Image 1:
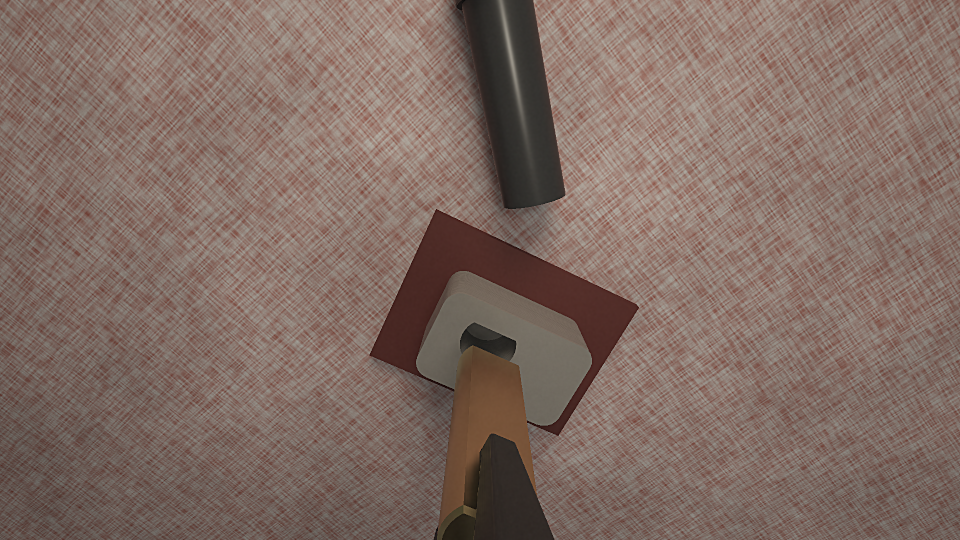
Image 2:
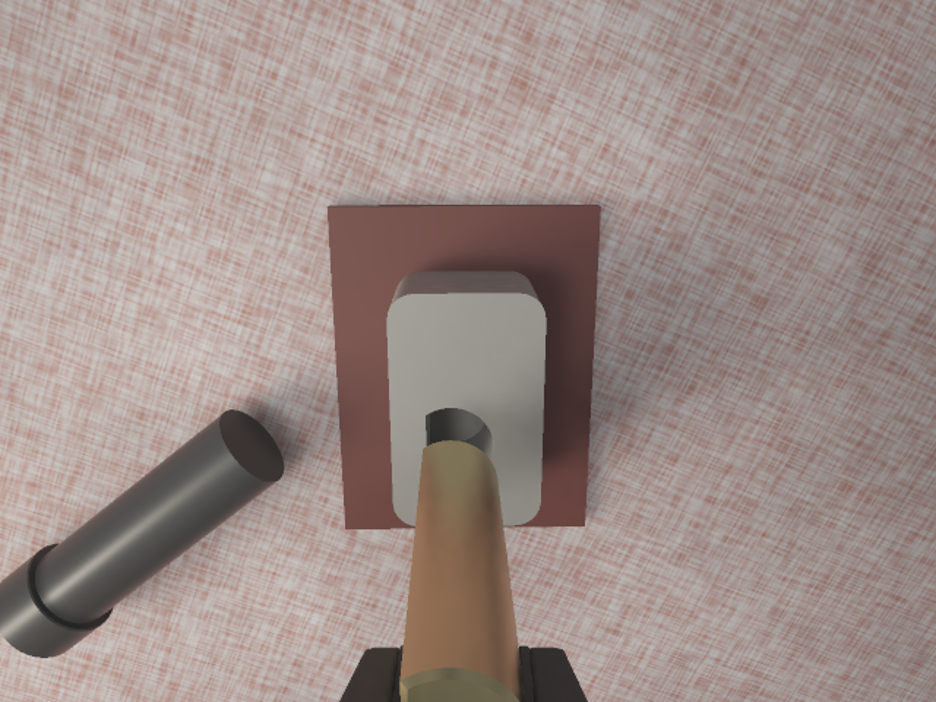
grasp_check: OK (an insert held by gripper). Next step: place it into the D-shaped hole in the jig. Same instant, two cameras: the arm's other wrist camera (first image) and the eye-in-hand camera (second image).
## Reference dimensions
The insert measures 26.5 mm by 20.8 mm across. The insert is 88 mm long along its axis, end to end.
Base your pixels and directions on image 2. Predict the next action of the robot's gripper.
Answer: It's lined up and straight, so guide it straight in.

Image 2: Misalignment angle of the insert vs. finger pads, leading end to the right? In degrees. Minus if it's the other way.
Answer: -1
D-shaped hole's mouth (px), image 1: (488, 345)
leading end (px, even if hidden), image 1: (488, 368)
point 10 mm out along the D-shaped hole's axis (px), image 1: (488, 355)
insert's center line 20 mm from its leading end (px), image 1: (488, 394)
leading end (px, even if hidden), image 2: (450, 481)
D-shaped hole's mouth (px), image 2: (450, 447)
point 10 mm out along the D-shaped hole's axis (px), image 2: (450, 462)
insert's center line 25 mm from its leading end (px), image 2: (450, 530)
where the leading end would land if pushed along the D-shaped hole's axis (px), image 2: (451, 447)
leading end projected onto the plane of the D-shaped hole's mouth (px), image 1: (487, 345)
